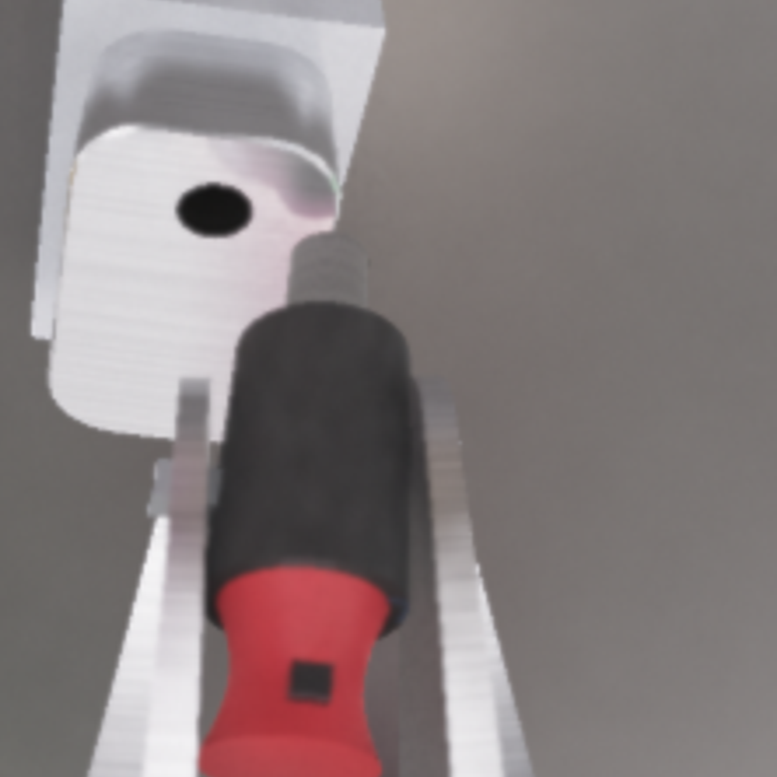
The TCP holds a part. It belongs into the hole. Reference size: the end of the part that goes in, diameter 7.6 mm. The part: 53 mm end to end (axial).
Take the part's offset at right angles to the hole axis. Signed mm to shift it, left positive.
11 mm

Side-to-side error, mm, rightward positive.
11 mm

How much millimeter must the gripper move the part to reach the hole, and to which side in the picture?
11 mm to the left

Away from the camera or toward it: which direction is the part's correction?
Toward the camera.

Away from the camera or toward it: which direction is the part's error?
Away from the camera.

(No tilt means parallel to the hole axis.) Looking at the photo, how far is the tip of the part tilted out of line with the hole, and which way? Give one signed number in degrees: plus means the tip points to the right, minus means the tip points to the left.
5°
